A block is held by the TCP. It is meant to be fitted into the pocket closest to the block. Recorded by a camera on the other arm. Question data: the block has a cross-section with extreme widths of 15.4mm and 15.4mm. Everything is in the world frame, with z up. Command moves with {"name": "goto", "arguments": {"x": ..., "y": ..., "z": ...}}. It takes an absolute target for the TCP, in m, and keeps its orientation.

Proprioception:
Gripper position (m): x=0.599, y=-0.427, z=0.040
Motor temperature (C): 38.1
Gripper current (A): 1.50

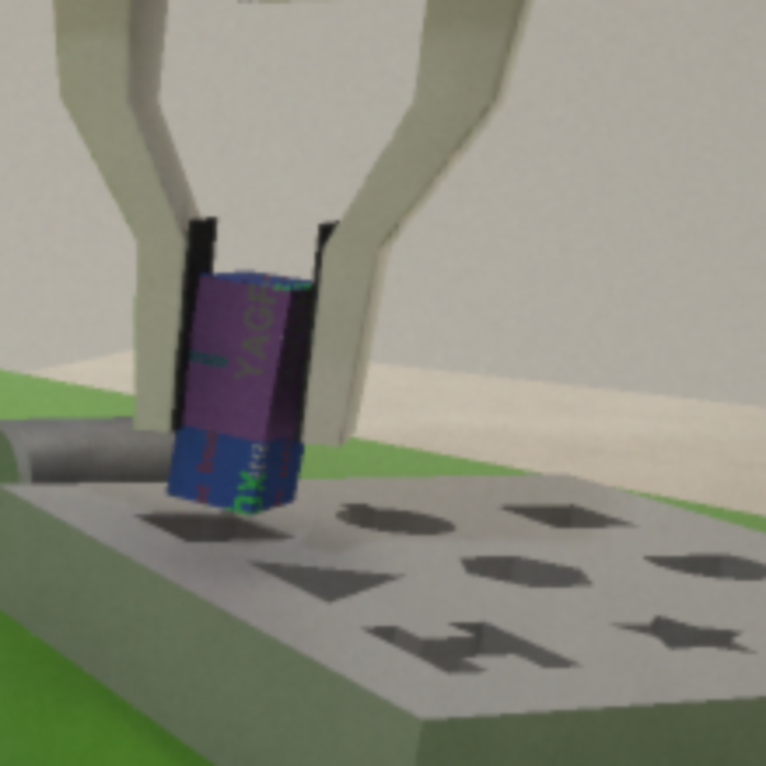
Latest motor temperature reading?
38.1 C
